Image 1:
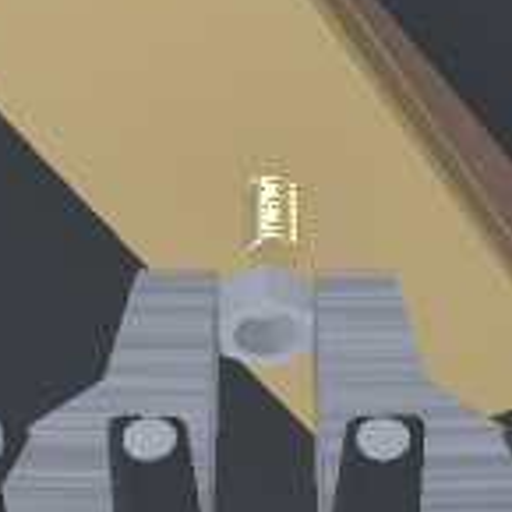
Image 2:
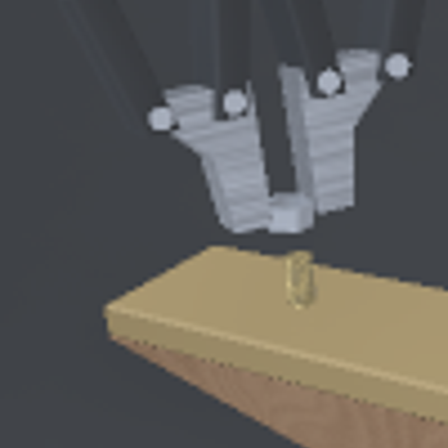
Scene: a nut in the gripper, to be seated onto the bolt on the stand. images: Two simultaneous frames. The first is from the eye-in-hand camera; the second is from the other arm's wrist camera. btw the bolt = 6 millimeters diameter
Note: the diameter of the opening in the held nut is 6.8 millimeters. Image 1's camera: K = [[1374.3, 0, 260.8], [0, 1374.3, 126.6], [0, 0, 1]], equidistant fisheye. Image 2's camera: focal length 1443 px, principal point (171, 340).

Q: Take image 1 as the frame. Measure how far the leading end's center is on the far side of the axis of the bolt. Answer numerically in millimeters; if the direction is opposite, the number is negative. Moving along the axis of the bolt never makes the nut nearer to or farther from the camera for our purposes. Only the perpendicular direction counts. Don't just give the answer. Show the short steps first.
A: Image 1: leading end at (263, 297), bolt at (272, 256)
Image 2: leading end at (287, 225), bolt at (297, 256)
Let g be the gap along the axis, d the offset away from image 1's camera, and s the offset to the right in image 1
s ≈ -1.0 mm
In image 1 it looks 4.3 mm out along the axis: 0.72 g + 0.69 d = 4.3
In image 2 it looks 6.7 mm out along the axis: 0.93 g - 0.36 d + 0.12 s = 6.7
Solving: g = 6.9 mm, d = -1.0 mm
Final answer: -1.0

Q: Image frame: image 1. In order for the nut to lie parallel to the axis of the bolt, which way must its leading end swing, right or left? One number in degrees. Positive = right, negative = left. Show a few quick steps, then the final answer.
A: Leading end at (263, 297)
10 mm back along its center line: (271, 371)
If it were straight, that would be at (263, 371)
The difference has a component of 7.6 px right
At about 10.02 px/mm, that's 7.6 / 10.02 = 0.8 mm
Its rear end leans asin(0.8 / 10) = 5° that way, so its leading end points left
Final answer: 5
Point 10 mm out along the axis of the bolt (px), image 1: (273, 326)
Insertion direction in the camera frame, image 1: [0.00, -0.66, 0.76]
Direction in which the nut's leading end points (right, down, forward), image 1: [-0.08, -0.65, 0.76]
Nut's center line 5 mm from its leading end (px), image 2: (286, 202)
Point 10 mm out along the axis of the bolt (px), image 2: (292, 212)
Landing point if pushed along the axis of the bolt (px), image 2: (291, 256)
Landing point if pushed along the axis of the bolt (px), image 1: (263, 249)

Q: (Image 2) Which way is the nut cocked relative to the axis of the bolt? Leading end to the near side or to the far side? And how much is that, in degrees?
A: 2 degrees to the near side

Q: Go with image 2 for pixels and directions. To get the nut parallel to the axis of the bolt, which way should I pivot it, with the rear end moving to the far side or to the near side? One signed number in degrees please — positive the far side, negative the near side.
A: -2
